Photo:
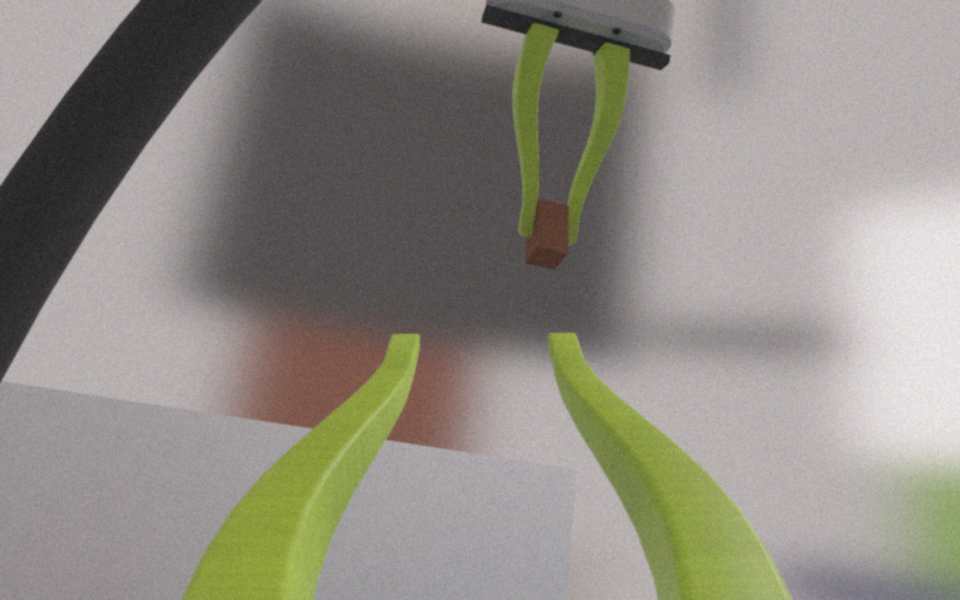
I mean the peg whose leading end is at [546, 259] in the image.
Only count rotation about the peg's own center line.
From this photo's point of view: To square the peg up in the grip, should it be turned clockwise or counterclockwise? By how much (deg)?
2.7 degrees counterclockwise
